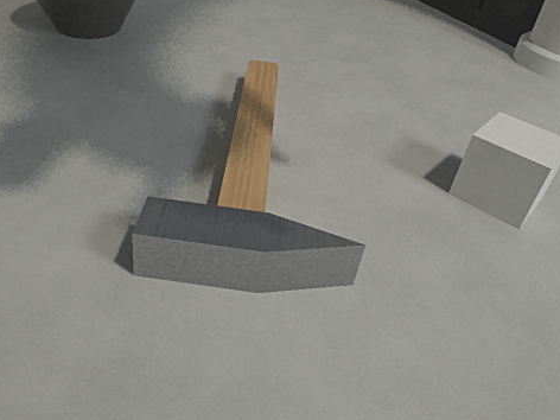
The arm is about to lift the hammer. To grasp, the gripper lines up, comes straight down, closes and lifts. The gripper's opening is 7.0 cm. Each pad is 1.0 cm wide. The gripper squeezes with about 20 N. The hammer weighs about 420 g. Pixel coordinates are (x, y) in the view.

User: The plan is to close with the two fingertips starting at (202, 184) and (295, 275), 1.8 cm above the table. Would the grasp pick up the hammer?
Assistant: Yes
